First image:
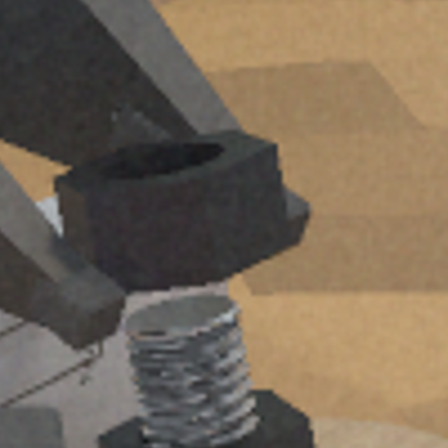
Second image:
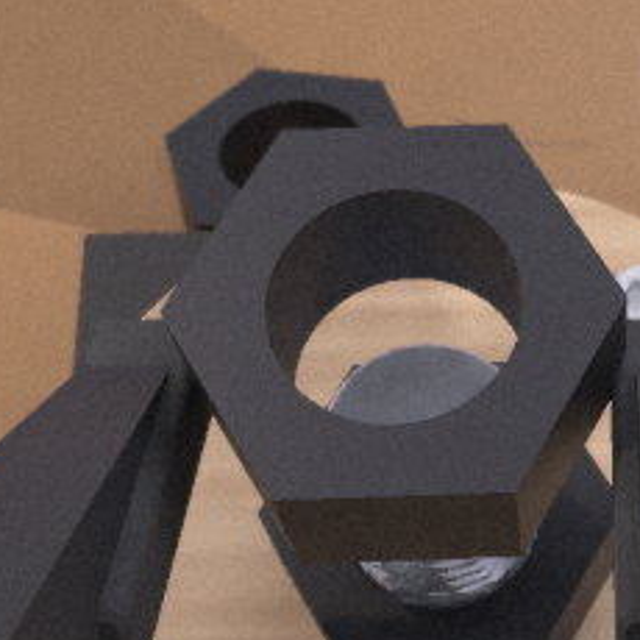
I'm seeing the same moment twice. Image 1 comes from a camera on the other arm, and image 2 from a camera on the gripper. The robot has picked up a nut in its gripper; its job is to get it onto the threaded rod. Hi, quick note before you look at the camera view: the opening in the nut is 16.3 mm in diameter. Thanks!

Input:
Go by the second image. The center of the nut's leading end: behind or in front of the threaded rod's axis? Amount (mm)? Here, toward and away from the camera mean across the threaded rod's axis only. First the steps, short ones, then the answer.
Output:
The second image: leading end at (411, 385), threaded rod at (425, 437)
The first image: leading end at (179, 261), threaded rod at (179, 312)
Let g be the gap along the axis, d the offset away from the second image's camera, and s the offset to the right in the second image
s ≈ -0.1 mm
In the second image it looks 3.7 mm out along the axis: 0.36 g + 0.93 d = 3.7
In the first image it looks 6.5 mm out along the axis: 0.96 g - 0.15 d - 0.24 s = 6.5
Solving: g = 6.9 mm, d = 1.3 mm
Final answer: behind, 1.3 mm

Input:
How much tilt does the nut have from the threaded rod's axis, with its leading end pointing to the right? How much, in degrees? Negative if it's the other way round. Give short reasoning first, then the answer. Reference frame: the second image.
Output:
Leading end at (411, 385)
10 mm back along its center line: (399, 326)
If it were straight, that would be at (399, 326)
The difference has a component of 0.0 px to the right
At about 15.48 px/mm, that's 0.0 / 15.48 = 0.0 mm
Its tail end leans asin(0.0 / 10) = 0° that way
Final answer: 0
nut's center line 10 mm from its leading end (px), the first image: (166, 188)
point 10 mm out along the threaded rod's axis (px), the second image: (413, 385)
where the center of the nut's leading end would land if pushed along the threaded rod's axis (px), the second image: (419, 421)
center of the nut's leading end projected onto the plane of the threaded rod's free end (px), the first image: (188, 312)
